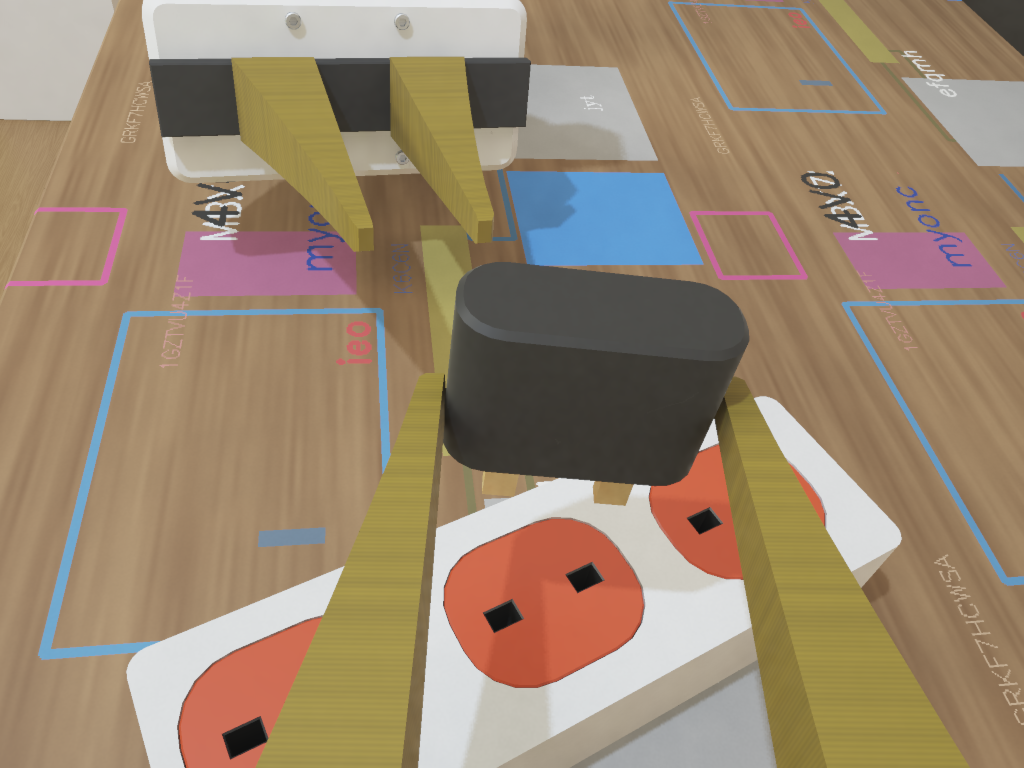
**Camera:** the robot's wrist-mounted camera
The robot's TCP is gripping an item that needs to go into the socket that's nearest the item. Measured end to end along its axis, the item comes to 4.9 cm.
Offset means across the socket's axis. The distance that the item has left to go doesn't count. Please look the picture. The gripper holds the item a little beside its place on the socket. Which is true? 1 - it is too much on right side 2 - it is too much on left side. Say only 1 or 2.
2

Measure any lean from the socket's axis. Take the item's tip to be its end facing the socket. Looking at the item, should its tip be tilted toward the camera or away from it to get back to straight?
away

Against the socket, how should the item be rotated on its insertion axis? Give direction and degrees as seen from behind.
Anticlockwise 30°

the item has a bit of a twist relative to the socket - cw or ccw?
cw

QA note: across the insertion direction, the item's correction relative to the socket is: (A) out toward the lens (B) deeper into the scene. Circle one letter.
A

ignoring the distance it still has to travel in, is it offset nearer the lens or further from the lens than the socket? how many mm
further from the lens, 1.1 mm

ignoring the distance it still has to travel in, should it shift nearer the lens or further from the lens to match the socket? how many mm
nearer the lens, 1.1 mm
